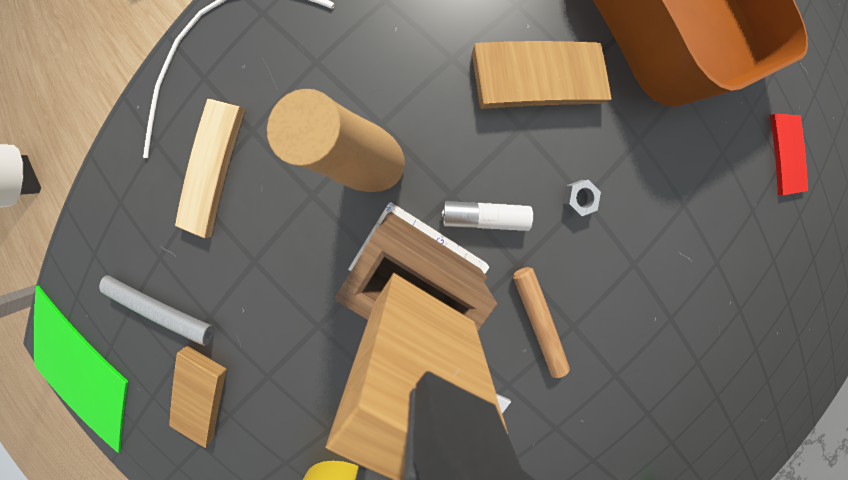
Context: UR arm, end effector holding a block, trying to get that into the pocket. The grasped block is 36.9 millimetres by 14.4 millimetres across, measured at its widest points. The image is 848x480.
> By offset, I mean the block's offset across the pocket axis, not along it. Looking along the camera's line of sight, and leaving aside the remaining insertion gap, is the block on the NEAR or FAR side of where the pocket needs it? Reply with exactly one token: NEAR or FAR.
FAR
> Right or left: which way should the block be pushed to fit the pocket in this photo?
It should be pushed to the left.
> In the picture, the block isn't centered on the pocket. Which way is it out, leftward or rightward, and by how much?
Rightward, 4 mm
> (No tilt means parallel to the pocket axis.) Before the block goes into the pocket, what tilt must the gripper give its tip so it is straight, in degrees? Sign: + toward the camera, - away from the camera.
-4°
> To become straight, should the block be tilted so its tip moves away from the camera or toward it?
It should be tilted so its tip moves away from the camera.
